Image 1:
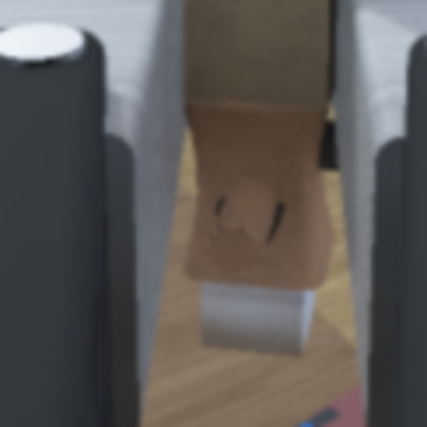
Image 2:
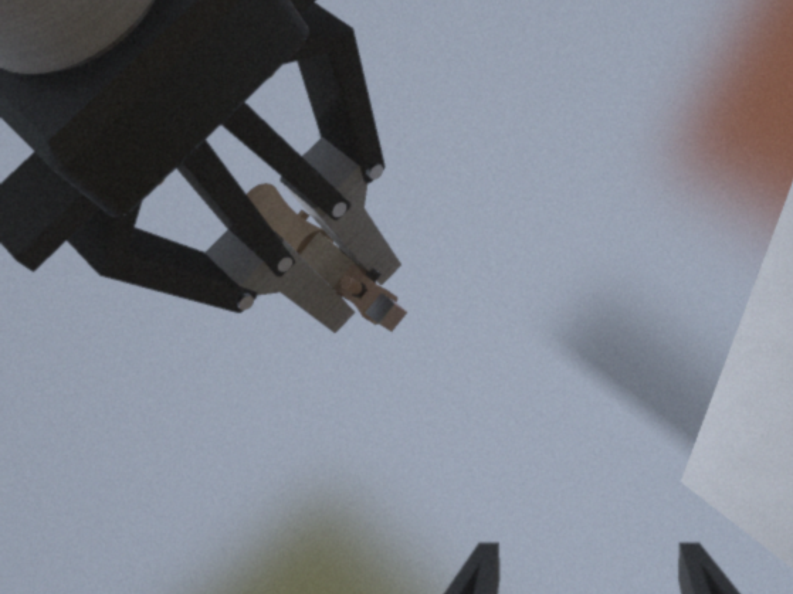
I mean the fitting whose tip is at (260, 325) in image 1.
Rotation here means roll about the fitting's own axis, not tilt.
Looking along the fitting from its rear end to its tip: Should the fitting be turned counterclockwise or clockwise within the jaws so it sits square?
counterclockwise
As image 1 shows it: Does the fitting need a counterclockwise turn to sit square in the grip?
yes
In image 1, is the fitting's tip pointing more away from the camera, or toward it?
away
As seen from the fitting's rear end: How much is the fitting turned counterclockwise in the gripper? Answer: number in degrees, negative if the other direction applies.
-9
